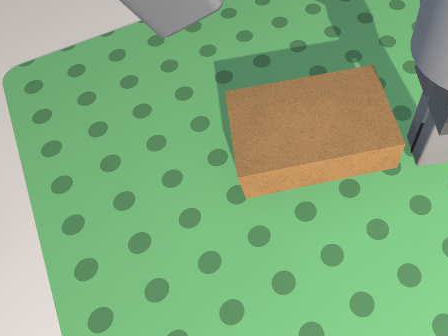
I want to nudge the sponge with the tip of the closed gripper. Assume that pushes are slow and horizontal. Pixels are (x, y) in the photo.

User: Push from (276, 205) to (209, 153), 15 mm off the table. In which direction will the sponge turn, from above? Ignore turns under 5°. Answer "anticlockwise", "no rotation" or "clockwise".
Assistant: clockwise
